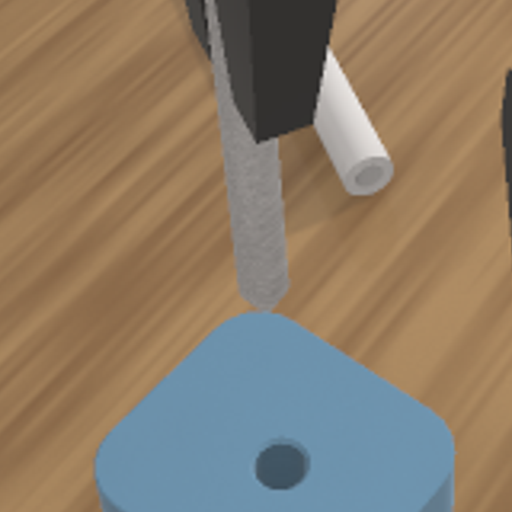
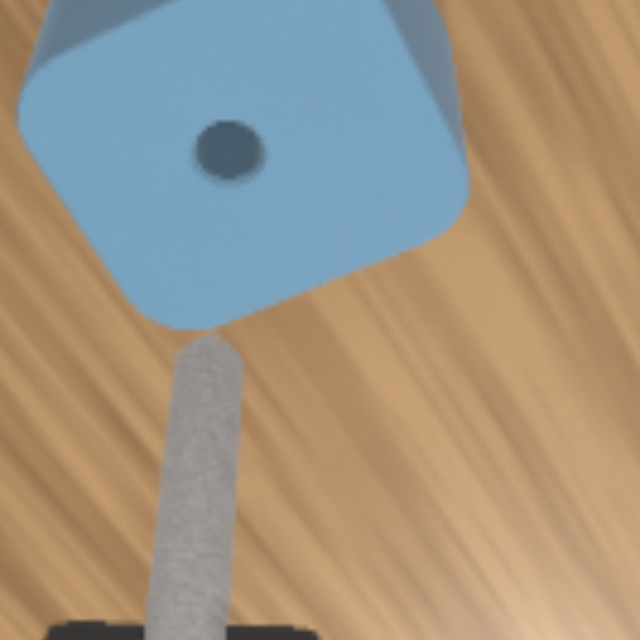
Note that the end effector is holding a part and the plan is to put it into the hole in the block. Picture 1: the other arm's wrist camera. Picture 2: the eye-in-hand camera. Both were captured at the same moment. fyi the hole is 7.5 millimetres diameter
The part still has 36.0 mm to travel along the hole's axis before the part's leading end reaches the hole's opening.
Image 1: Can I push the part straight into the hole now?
Yes. It's lined up and straight, so guide it straight in.
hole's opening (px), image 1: (280, 464)
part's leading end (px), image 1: (265, 304)
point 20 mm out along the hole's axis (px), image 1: (271, 380)
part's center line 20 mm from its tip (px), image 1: (255, 198)
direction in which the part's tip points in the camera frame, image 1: [0.04, 0.77, 0.64]
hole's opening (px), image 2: (227, 153)
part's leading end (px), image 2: (210, 342)
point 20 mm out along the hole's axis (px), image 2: (218, 249)
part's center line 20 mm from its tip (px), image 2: (198, 480)
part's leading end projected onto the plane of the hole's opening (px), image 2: (228, 154)
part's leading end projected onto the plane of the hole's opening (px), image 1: (280, 463)
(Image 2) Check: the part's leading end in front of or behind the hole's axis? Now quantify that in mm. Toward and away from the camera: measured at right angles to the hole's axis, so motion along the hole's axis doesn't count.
0.1 mm behind
